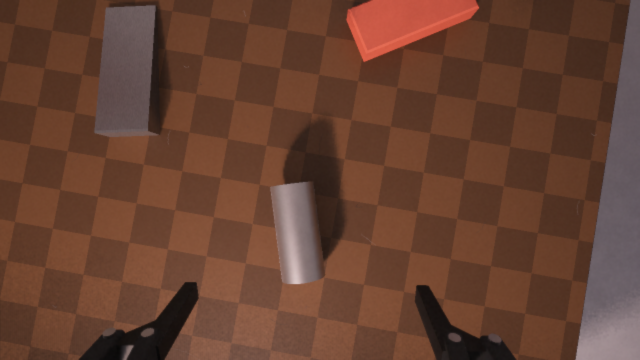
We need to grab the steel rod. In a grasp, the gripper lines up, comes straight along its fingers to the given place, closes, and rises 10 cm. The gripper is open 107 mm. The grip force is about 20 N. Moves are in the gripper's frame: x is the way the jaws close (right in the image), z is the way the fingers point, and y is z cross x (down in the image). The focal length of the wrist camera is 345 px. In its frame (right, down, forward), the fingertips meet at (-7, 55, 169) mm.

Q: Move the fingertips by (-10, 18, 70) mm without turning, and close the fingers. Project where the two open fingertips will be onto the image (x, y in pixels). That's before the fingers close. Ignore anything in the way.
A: (222, 251) and (375, 252)

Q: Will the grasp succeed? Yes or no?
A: No
